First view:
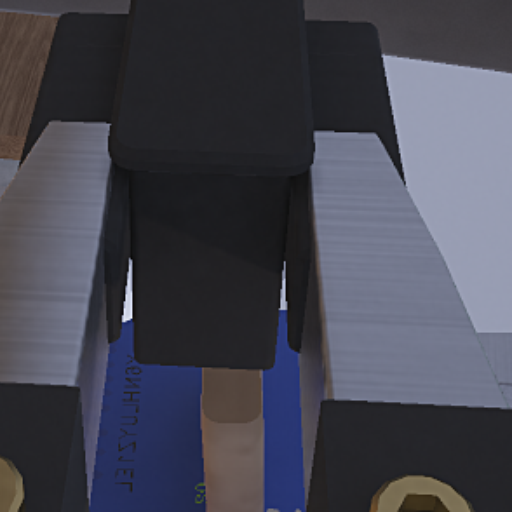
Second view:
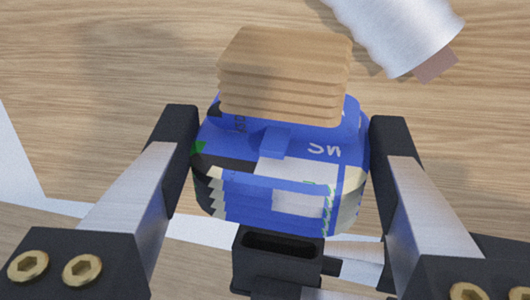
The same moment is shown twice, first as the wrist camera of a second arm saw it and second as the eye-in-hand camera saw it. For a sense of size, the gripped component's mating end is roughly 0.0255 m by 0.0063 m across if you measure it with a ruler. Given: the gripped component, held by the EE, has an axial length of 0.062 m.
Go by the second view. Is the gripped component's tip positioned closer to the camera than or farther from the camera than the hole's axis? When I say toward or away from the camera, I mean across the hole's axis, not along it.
Closer
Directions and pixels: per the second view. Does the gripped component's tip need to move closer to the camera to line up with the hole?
No
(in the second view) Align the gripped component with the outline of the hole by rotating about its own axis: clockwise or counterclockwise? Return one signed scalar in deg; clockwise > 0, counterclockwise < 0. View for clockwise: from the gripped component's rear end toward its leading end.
-1
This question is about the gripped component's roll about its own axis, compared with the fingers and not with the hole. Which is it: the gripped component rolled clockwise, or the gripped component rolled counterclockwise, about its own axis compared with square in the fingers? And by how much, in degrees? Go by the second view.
Clockwise, 9°
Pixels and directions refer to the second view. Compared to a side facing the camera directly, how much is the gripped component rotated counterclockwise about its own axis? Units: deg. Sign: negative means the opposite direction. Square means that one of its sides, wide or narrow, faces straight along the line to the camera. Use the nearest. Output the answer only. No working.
-9
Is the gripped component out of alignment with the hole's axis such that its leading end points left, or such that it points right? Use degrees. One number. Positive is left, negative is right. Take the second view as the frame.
-1
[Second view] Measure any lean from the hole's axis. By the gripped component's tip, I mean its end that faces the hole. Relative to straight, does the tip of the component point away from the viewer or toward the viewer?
away
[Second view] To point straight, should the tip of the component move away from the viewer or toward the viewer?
toward
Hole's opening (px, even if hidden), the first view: [208, 240]
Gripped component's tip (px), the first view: [231, 328]
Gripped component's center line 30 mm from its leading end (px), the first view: [236, 488]
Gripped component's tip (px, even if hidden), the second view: [279, 223]
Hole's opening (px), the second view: [278, 242]
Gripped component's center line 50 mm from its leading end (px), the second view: [285, 92]
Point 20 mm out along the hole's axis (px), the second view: [281, 202]
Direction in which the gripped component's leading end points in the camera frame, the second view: [-0.01, 0.76, 0.65]
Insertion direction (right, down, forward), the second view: [-0.02, 0.80, 0.60]
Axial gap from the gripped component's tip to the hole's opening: 13 mm
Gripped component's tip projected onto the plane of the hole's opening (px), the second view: [277, 248]
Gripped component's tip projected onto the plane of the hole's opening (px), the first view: [236, 241]
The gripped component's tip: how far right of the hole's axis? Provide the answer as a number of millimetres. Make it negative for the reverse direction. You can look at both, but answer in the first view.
3
